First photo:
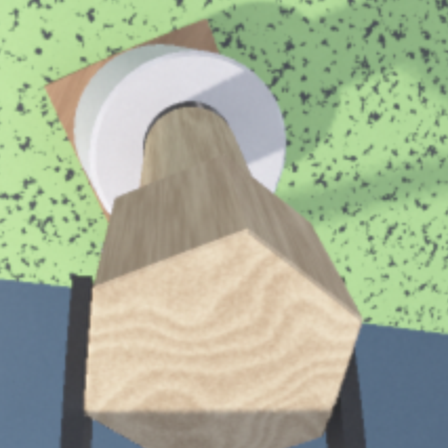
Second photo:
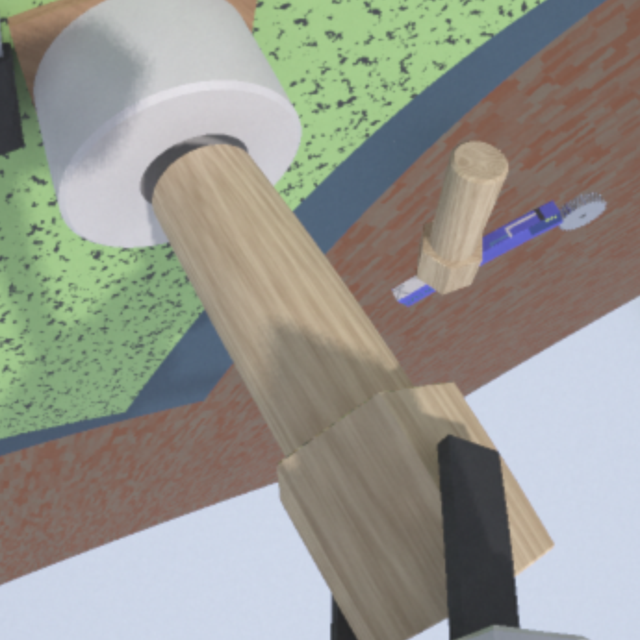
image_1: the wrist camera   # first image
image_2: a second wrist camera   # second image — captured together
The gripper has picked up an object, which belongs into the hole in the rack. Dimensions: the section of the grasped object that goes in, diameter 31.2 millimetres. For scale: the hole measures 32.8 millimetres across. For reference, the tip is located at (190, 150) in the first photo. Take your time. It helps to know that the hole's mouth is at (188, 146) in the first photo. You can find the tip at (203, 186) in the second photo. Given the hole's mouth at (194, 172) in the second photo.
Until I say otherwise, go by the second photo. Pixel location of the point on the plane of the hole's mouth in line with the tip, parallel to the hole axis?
(196, 170)
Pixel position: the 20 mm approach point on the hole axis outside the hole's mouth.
(216, 223)
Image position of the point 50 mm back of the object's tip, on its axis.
(278, 304)
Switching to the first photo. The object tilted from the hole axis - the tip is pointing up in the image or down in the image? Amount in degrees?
up, 2.1 deg
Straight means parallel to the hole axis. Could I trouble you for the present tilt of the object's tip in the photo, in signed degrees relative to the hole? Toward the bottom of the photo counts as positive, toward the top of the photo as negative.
-2.1°
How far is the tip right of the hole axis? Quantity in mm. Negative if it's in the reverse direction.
-1.1
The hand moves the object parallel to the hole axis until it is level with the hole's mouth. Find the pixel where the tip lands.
(185, 146)
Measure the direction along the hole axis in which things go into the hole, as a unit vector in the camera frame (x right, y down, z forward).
[-0.25, -0.46, 0.85]
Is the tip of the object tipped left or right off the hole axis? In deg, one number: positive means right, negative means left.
14.3
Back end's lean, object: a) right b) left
b
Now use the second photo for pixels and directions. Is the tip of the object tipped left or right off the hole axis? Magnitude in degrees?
left, 6.2 deg
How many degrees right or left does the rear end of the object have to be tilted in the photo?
6.2° left.
